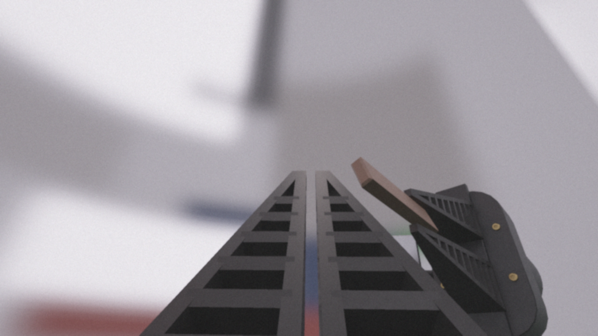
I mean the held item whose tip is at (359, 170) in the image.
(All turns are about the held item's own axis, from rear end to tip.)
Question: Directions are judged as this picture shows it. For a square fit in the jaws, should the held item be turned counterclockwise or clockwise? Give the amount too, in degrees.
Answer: 20 degrees clockwise
